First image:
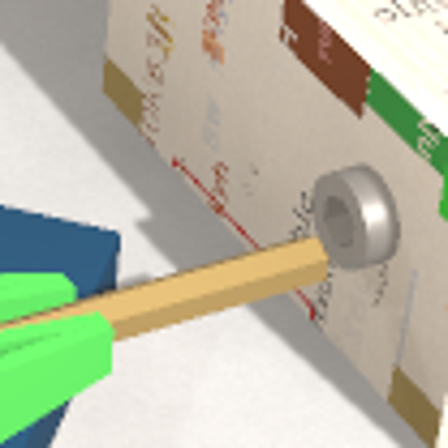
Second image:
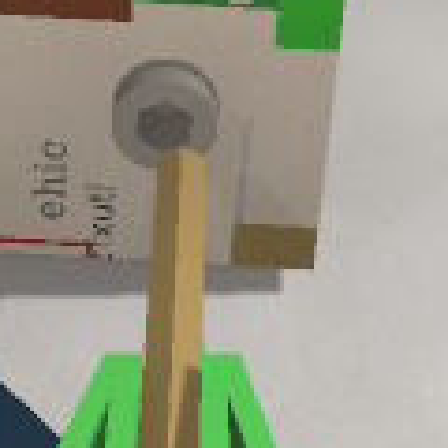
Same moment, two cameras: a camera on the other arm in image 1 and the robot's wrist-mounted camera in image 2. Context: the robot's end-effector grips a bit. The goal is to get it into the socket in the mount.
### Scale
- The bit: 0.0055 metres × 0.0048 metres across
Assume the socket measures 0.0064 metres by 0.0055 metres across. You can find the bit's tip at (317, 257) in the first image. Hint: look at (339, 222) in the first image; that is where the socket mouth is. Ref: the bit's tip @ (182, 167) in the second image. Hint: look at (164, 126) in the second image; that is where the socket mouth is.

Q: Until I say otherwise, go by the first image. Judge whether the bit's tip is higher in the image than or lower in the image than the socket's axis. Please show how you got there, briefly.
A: Tip at (317, 257), socket at (339, 222)
Gap along the axis ≈ 3.8 mm
Pushed straight in, it lands at (347, 248)
Its miss has a component of 27.5 px down in the image
Scale that way ≈ 9.36 px/mm
Offset = 27.5 / 9.36 = 2.9 mm
Final answer: lower
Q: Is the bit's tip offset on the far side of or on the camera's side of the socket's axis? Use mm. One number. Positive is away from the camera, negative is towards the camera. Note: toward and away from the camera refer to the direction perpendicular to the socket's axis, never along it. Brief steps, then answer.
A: The first image: tip at (317, 257), socket at (339, 222)
The second image: tip at (182, 167), socket at (164, 126)
Let g be the gap along the axis, d the offset away from the first image's camera, and s the offset downward in the first image
s ≈ 2.9 mm
In the first image it looks 3.2 mm out along the axis: 0.87 g + 0.49 d = 3.2
In the second image it looks 2.1 mm across the axis (right is positive): -0.72 d + 0.69 s = 2.1
Solving: g = 3.8 mm, d = -0.1 mm
Final answer: -0.1
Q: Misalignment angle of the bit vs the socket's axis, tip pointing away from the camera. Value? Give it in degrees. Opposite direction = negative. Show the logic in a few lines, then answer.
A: If it were straight, the bit would be seen about 61° from end-on
It's seen about 61° from end-on
Its back end leans 61 - 61 = 0°
Final answer: 0
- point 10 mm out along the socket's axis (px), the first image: (258, 245)
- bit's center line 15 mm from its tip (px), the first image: (195, 292)
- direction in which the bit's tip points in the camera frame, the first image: [0.88, -0.24, 0.41]
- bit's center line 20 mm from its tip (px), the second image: (175, 312)
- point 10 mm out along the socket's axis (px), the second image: (159, 189)
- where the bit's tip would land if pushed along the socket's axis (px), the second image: (183, 144)
